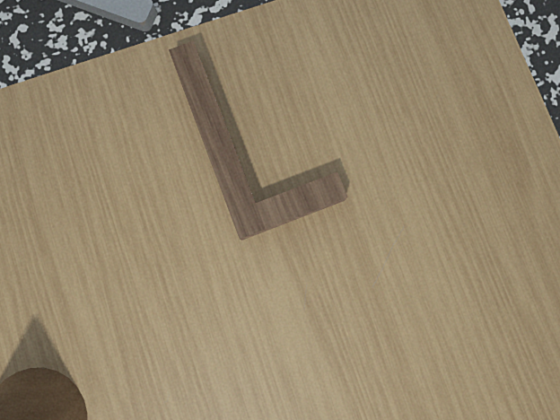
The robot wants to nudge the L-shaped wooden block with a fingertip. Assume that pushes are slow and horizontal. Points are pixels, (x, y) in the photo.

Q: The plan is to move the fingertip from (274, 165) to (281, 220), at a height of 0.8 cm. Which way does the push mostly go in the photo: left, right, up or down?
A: down

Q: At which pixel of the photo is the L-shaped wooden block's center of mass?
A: (241, 158)

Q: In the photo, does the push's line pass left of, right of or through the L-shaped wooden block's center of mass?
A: Right of it

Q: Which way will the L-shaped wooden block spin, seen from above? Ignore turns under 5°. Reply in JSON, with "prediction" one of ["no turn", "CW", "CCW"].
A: {"prediction": "CW"}
